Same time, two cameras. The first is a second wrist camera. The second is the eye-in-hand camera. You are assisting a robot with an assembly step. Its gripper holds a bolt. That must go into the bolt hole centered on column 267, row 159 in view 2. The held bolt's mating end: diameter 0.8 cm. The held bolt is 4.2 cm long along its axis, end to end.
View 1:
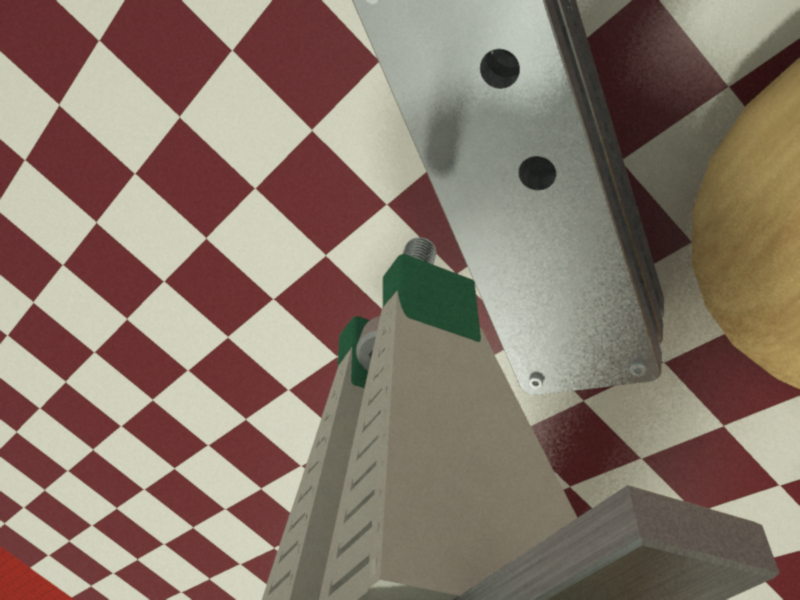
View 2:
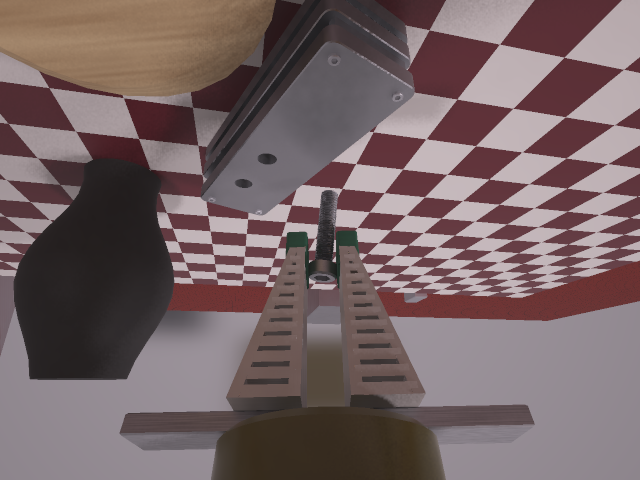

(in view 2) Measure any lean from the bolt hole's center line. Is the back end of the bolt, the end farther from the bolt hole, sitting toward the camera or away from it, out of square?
Toward the camera
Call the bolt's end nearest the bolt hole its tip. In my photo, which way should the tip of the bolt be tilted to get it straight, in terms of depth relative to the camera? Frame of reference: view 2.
Toward the camera
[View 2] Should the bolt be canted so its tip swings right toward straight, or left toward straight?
Left
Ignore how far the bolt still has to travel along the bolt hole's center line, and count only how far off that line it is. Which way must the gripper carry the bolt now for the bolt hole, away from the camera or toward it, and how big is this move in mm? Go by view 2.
Toward the camera, 9.8 mm.
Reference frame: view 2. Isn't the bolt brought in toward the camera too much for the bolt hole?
No
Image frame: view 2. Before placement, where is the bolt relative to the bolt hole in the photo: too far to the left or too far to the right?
It's too far to the right.
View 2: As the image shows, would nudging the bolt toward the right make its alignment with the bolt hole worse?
Yes
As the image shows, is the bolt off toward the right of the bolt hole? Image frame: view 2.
Yes
